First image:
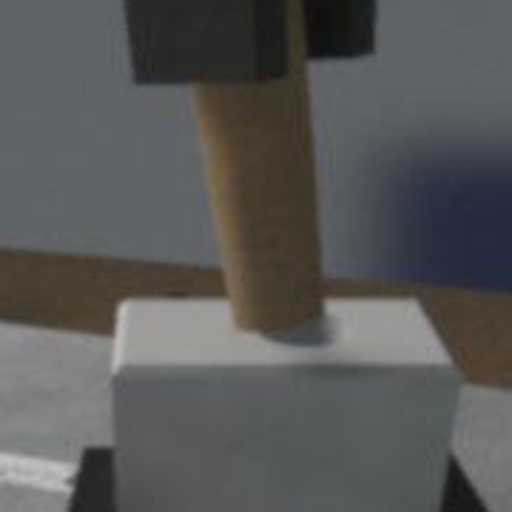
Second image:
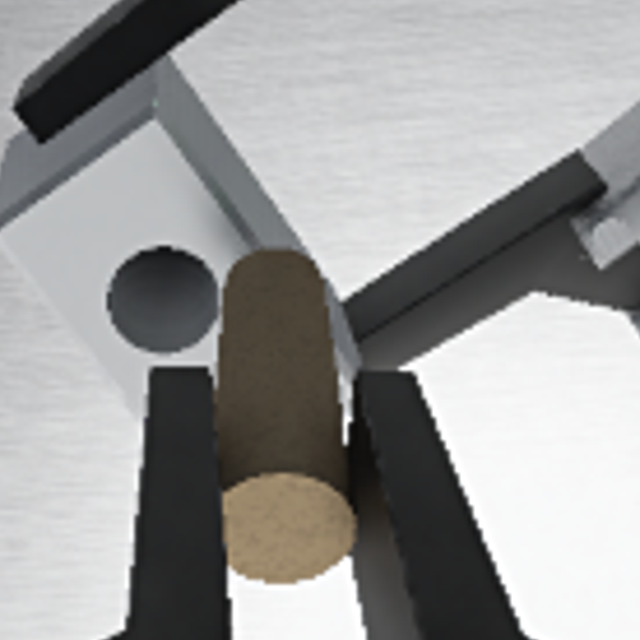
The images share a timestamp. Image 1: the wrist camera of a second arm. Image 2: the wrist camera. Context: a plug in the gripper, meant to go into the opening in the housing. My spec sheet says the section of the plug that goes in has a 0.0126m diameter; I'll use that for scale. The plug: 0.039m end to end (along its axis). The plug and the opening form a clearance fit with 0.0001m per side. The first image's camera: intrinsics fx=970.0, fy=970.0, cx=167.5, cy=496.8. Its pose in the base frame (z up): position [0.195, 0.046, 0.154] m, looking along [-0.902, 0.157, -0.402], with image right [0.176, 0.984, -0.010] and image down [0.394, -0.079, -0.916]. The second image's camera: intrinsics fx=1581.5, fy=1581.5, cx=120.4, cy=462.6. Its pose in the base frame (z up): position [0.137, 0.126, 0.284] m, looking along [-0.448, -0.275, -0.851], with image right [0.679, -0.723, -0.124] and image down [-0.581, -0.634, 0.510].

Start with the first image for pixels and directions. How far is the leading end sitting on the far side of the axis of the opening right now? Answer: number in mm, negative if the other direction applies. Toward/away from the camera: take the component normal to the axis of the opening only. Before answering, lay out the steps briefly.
The first image: leading end at [279, 320], opening at [301, 328]
The second image: leading end at [274, 290], opening at [163, 301]
Let g be the gap along the axis, d the offset away from the first image's camera, and s the offset to the right in the first image
s ≈ -2.8 mm
In the first image it looks 0.8 mm out along the axis: 0.93 g + 0.38 d = 0.8
In the second image it looks 12.0 mm across the axis (right is positive): -0.91 d - 0.42 s = 12.0
Solving: g = 5.7 mm, d = -11.9 mm
=> -11.9
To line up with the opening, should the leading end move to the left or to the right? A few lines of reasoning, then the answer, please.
Leading end at [279, 320], opening at [301, 328]
Gap along the axis ≈ 5.7 mm
Pushed straight in, it lands at [276, 364]
Its miss has a component of 21.9 px to the left
Scale that way ≈ 7.8 px/mm
Offset = 21.9 / 7.8 = 2.8 mm
=> Right
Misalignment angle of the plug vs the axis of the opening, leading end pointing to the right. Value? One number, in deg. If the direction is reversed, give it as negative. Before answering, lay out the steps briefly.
Leading end at [279, 320]
20 mm back along its center line: [257, 147]
If it were straight, that would be at [290, 148]
The difference has a component of 34.2 px to the left
At about 9.0 px/mm, that's 34.2 / 9.0 = 3.8 mm
Its back end leans asin(3.8 / 20) = 11° that way, so its leading end points to the right
=> +11
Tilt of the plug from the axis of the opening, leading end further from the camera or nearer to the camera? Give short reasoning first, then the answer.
If it were straight, the plug would be seen about 68° from end-on
It's seen about 78° from end-on
Its back end leans 78 - 68 = 10° further from the camera, so its leading end points nearer to the camera
=> Nearer
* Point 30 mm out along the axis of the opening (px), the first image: [320, 88]
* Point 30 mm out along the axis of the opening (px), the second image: [169, 406]
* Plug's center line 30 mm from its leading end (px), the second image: [279, 467]
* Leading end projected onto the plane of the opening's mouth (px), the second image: [270, 273]
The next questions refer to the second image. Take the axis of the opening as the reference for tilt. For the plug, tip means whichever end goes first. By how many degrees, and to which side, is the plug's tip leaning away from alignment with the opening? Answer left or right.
5 degrees, right
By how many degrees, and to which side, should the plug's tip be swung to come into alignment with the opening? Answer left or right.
5 degrees, left
